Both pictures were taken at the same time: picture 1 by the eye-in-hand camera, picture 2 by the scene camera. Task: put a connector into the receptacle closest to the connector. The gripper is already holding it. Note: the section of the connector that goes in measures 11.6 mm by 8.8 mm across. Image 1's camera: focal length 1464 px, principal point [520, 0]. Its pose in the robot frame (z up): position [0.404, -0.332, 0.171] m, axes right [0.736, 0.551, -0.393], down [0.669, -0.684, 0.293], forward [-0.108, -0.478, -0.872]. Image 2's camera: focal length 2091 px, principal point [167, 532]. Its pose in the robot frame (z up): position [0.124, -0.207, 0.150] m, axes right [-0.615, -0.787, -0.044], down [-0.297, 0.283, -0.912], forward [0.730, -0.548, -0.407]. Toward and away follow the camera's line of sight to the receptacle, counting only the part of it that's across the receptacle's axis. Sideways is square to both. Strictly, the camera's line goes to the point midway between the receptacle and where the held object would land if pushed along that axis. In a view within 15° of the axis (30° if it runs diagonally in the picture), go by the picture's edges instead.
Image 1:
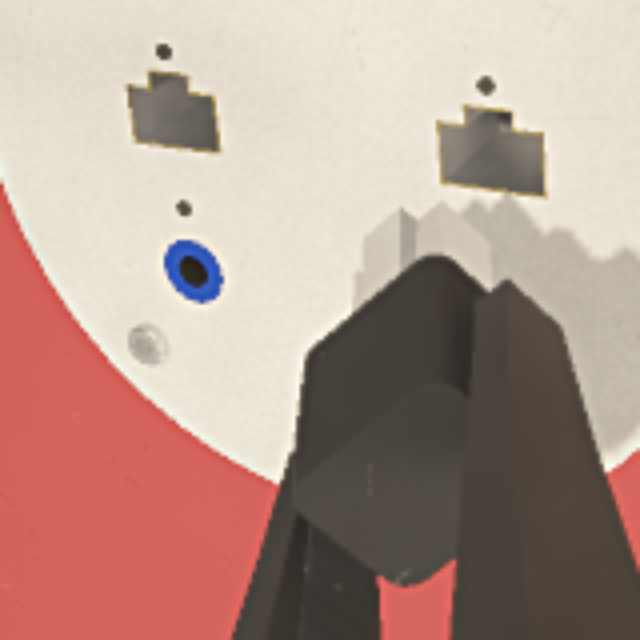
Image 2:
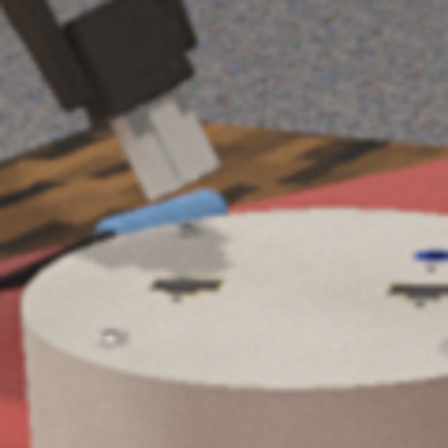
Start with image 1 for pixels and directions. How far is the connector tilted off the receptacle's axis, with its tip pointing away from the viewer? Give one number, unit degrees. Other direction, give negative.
15.1

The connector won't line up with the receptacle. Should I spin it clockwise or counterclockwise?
Spin it 38.4° clockwise.

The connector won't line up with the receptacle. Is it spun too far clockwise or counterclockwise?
It's spun 38.4° too far counterclockwise.

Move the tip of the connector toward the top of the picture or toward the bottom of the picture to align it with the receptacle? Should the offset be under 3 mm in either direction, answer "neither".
neither

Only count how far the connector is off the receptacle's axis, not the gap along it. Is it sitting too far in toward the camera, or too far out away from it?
Too far out away from it

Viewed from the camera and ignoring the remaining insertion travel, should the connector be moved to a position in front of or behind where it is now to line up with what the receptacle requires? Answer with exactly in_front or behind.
in_front

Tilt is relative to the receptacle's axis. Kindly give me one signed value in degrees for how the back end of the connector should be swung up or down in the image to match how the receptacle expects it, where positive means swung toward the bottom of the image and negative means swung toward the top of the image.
-22.4°

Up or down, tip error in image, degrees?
Up 22.4°
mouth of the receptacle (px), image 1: [491, 159]
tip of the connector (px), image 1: [422, 255]
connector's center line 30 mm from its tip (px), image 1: [421, 465]
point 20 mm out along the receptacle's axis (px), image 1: [404, 241]
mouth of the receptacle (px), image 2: [186, 285]
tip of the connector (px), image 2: [185, 183]
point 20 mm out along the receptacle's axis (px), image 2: [181, 170]
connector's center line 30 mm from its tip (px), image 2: [104, 21]
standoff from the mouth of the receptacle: 0.0171 m
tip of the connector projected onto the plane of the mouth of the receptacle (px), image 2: [189, 280]
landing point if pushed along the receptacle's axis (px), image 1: [494, 184]

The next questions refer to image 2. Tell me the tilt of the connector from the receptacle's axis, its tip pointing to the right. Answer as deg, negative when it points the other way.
24.3

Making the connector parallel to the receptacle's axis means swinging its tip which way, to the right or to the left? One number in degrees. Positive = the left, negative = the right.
24.3
